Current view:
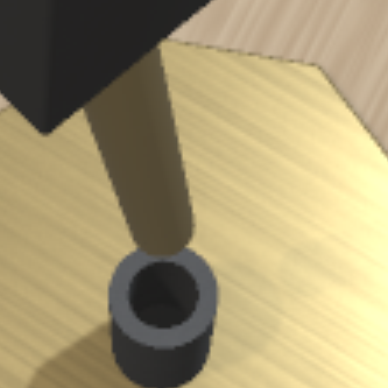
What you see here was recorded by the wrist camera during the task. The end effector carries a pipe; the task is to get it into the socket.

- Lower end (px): (162, 225)
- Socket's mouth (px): (163, 294)
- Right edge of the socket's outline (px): (198, 296)
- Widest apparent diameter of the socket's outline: 71 px
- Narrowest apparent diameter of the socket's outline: 67 px
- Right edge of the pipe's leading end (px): (194, 226)
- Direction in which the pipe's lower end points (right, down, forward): [0.16, 0.17, 0.97]
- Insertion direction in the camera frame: [0.07, 0.26, 0.96]
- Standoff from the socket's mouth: 25 mm
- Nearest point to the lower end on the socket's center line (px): (166, 230)
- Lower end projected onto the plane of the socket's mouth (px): (159, 290)

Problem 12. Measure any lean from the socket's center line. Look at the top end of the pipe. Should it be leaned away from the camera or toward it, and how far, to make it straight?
Away from the camera, 5 degrees

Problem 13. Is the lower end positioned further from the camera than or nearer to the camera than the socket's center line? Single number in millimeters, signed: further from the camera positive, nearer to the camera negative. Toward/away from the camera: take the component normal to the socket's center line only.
1

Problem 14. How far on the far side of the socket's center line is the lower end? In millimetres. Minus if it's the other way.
1

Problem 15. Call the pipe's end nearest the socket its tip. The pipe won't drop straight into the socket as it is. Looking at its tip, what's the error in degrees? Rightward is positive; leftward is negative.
+5°
